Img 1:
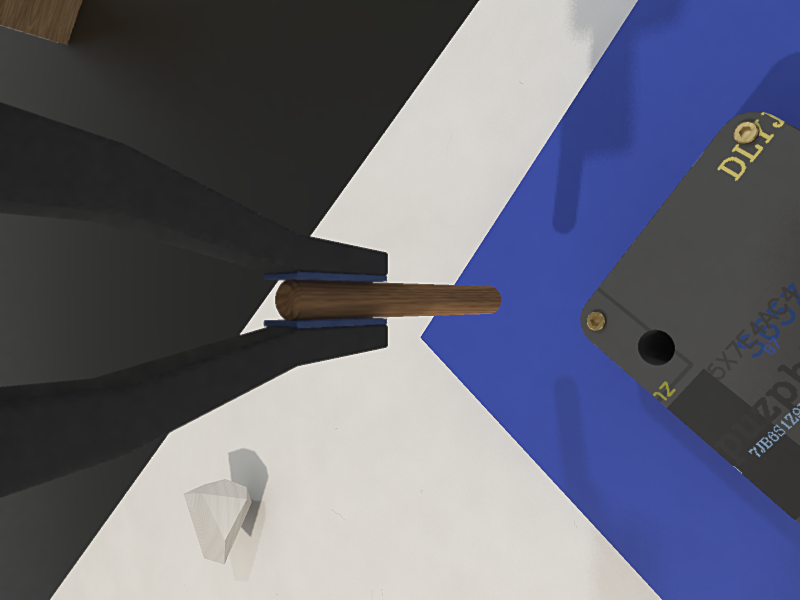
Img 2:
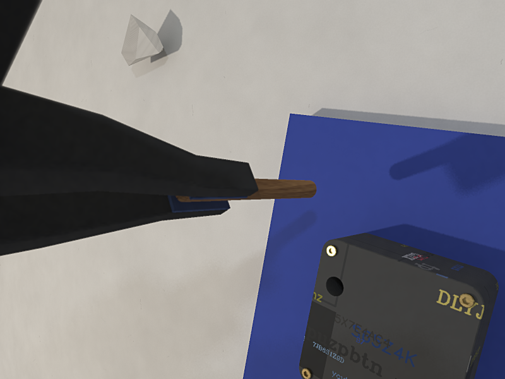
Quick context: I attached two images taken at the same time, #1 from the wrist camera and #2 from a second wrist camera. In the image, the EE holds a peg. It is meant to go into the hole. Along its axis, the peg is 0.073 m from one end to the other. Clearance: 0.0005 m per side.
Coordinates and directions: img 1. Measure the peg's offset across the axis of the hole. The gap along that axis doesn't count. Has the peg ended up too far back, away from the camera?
Yes
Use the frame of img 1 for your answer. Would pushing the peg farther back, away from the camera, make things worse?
Yes
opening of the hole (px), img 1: (656, 347)
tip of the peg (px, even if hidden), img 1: (491, 299)
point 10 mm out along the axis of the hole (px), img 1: (642, 350)
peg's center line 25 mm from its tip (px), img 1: (437, 299)
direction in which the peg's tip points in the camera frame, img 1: [0.65, 0.00, 0.76]
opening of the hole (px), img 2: (334, 286)
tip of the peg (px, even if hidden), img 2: (310, 189)
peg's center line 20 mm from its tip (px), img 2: (283, 189)
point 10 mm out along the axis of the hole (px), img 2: (323, 290)
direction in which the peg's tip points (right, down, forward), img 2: [0.65, 0.00, 0.76]
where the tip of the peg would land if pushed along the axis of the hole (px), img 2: (318, 189)
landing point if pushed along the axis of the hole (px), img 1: (503, 299)
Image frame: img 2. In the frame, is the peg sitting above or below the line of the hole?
Above
